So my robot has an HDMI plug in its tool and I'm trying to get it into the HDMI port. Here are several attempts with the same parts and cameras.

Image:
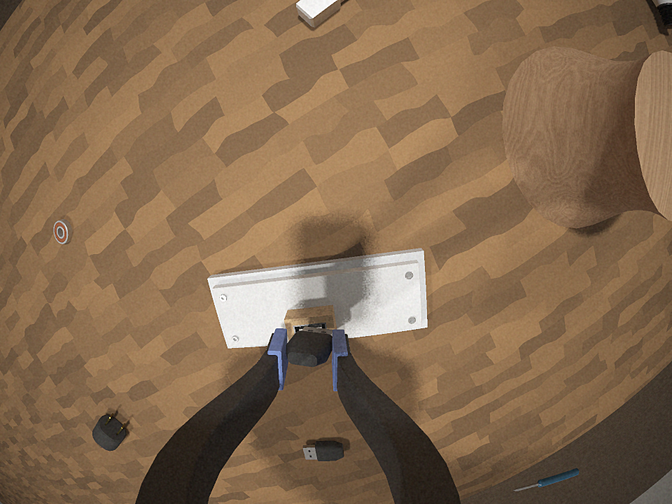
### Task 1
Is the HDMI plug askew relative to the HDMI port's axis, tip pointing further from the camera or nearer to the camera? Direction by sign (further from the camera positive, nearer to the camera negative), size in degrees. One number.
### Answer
4

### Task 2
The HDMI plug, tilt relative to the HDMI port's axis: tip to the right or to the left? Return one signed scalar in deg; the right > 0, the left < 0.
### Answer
11

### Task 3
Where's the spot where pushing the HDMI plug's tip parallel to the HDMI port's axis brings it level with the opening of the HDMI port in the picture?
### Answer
(319, 328)

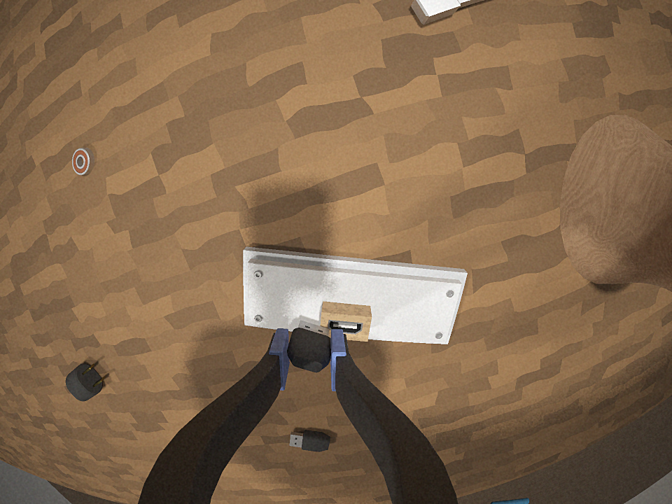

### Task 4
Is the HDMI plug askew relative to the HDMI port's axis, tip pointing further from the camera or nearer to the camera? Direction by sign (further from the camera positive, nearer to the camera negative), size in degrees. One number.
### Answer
0

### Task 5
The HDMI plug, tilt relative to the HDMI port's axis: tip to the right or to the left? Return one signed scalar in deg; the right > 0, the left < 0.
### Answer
0

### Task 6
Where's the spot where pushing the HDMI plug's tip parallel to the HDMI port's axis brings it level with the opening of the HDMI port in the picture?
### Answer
(313, 326)

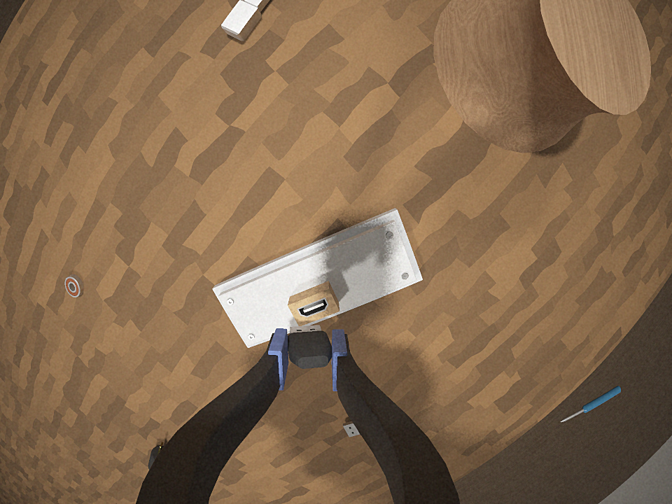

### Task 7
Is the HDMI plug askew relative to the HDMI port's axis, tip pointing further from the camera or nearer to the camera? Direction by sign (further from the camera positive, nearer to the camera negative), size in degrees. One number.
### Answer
3

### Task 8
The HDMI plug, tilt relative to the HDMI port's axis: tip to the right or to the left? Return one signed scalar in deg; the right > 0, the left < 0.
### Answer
-10

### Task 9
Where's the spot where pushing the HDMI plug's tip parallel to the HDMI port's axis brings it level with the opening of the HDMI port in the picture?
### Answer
(306, 311)

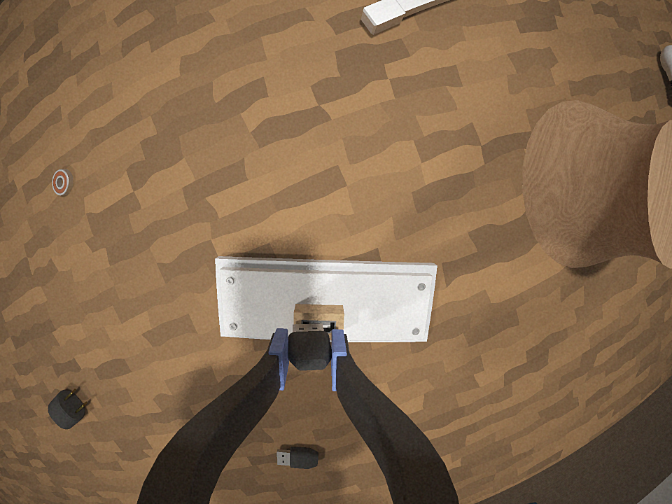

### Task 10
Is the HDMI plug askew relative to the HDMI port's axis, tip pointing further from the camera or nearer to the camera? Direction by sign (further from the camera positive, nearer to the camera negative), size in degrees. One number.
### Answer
-7

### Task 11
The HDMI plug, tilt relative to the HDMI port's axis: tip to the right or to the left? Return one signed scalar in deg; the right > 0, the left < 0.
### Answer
-6

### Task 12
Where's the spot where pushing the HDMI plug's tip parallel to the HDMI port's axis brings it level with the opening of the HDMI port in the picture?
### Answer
(307, 326)

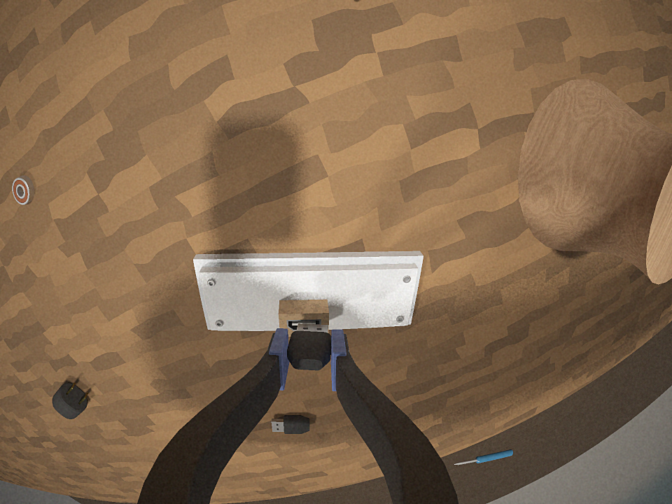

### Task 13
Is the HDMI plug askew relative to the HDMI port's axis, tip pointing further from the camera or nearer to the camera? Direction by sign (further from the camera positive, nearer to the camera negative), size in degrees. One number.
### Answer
8

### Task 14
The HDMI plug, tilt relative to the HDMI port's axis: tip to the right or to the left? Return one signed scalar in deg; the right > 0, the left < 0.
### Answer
7

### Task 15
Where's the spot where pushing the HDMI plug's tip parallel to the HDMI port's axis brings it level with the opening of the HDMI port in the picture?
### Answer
(313, 324)

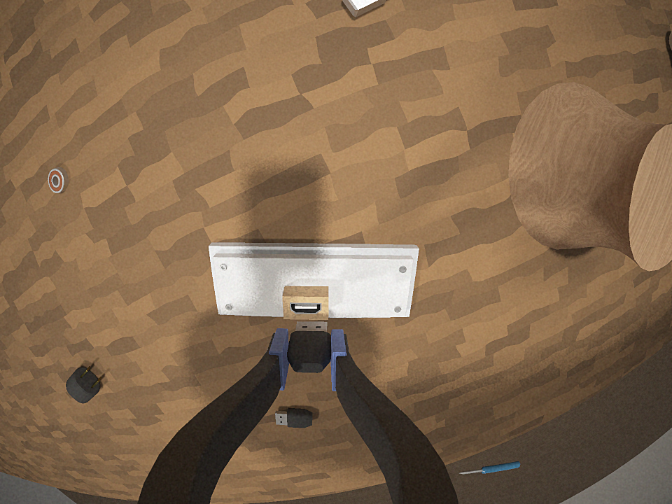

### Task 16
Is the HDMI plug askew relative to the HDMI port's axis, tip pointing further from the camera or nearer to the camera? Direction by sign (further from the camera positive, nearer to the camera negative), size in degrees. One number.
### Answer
-4

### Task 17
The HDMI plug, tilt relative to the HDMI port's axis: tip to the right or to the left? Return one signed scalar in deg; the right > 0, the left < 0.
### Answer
2

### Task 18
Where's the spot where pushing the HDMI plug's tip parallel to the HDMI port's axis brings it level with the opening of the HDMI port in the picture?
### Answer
(313, 305)

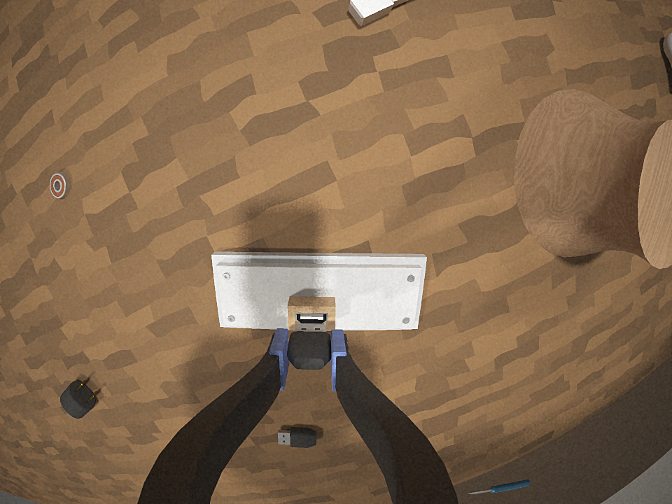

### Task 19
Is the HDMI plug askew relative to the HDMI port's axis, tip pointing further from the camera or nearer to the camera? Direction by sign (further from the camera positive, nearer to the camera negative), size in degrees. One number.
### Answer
0

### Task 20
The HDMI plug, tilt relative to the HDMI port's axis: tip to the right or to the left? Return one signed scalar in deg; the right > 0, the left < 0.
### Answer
0

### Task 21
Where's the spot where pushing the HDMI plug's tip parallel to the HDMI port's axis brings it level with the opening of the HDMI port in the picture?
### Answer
(311, 318)
